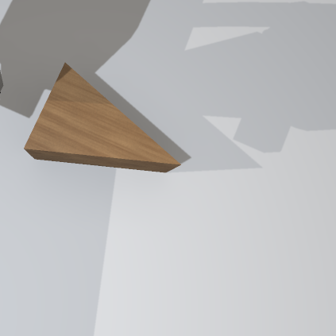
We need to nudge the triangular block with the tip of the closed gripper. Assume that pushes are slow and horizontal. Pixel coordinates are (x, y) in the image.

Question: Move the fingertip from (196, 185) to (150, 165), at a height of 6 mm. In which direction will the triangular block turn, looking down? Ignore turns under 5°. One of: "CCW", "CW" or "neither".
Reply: neither
